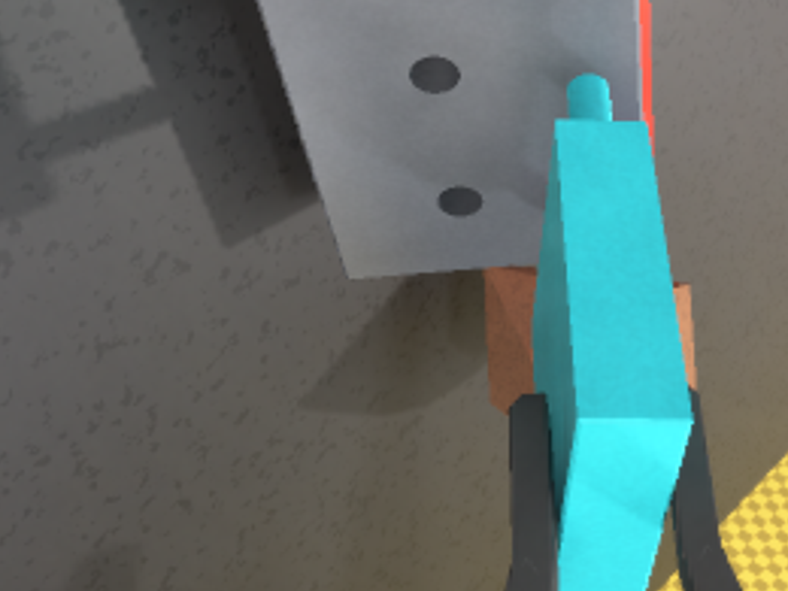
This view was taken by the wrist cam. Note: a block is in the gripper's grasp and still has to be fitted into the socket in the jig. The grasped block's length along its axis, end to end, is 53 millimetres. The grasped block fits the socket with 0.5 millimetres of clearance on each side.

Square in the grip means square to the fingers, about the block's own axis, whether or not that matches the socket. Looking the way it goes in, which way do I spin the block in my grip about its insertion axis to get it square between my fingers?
Counterclockwise
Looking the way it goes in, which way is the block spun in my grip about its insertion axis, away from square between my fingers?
Clockwise
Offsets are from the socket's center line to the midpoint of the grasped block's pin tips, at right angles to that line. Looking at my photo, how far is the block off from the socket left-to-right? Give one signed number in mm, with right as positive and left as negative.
+17 mm
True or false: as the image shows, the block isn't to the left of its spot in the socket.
True
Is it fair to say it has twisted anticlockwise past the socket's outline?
No
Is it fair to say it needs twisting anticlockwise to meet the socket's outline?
Yes
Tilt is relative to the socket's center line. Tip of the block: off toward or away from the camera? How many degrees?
Away, 3°
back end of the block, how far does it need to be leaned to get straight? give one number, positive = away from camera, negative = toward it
+3°
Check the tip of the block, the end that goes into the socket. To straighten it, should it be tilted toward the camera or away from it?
Toward the camera
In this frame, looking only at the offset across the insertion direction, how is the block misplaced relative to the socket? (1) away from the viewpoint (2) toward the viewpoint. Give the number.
1
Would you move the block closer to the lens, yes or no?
Yes
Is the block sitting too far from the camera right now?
Yes
